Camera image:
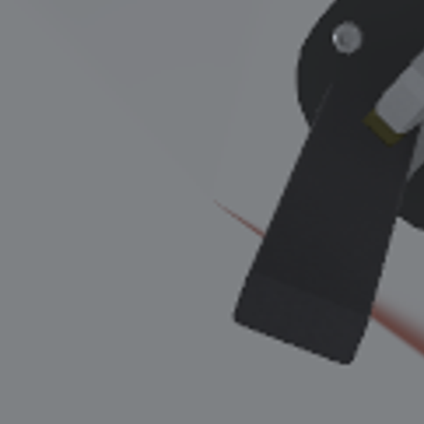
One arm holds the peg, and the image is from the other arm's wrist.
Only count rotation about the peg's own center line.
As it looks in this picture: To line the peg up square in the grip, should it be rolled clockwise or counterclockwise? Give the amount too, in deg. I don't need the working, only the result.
Clockwise, 19 deg
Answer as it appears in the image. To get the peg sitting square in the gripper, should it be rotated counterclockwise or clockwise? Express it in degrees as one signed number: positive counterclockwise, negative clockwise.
-19
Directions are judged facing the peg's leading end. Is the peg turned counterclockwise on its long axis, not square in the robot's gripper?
Yes
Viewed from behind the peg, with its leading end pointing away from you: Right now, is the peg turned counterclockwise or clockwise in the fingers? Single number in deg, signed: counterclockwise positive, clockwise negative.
-19
